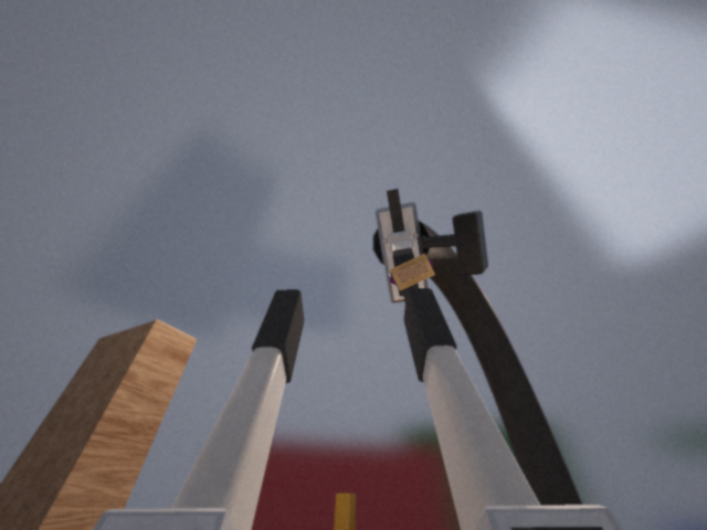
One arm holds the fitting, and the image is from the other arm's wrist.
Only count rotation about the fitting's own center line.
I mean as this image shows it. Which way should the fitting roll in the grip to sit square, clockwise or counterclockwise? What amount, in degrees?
Clockwise, 16°
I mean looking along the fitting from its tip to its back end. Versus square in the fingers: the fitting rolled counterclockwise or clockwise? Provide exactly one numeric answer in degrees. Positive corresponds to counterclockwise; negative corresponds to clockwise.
+16
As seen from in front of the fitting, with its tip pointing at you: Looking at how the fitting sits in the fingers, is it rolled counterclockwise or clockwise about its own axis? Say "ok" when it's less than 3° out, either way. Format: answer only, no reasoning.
Counterclockwise
